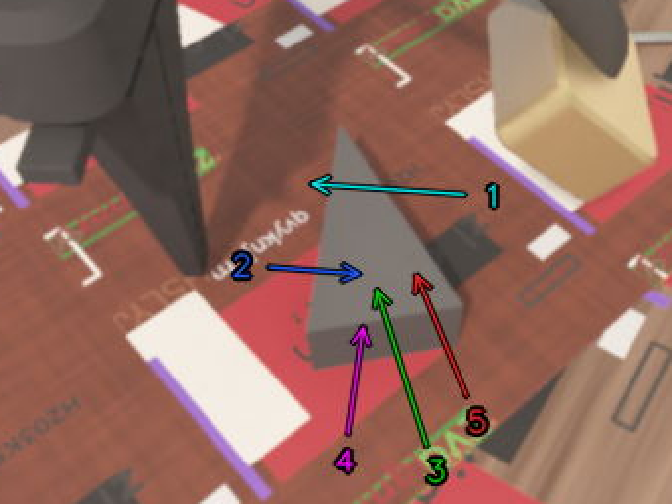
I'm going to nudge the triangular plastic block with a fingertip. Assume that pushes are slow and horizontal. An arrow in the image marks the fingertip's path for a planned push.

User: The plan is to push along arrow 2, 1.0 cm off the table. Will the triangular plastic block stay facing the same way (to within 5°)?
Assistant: Yes
